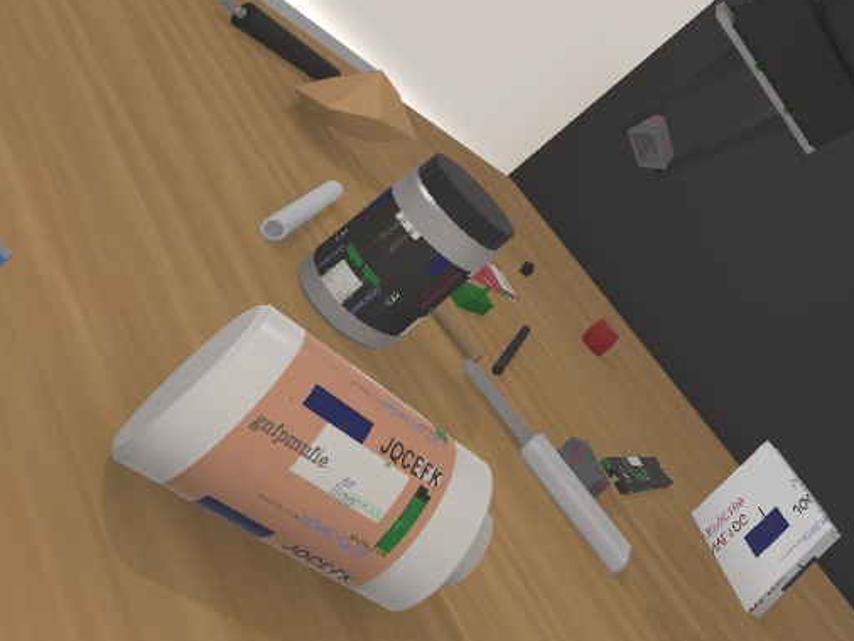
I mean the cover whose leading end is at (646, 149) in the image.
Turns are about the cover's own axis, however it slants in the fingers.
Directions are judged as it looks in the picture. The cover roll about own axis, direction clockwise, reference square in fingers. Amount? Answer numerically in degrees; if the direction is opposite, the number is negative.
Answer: 25
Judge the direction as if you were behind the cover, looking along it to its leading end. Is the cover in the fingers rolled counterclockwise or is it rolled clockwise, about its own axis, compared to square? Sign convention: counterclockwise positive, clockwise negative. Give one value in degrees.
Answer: 25
